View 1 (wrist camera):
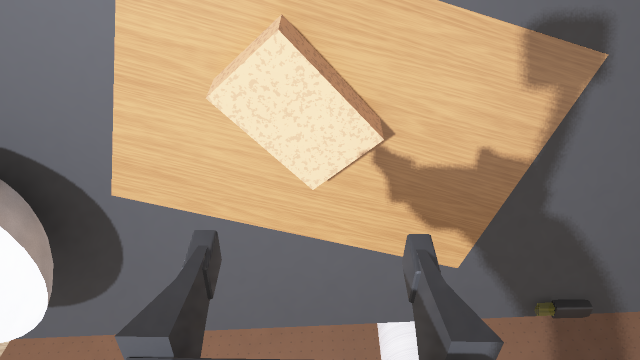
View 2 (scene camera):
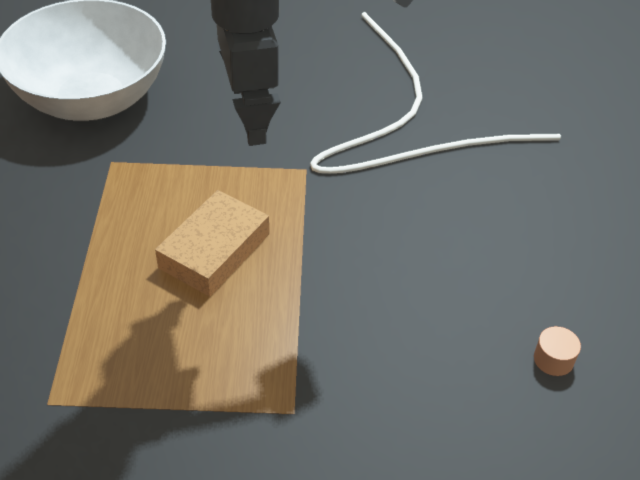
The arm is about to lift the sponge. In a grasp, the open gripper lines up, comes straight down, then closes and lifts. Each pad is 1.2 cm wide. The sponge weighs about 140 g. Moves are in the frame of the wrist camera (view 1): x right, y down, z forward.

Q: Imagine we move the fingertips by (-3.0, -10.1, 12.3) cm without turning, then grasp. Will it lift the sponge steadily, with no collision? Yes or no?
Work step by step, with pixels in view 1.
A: Open fingertips: (214, 47) and (316, 49)
Their height above the table: 1.7 cm
Way in: clear.
The fingers overlap it by 1.1 cm from their tips.
They meet a corner or a slope.
That's too steep for friction to hold.
Answer: No
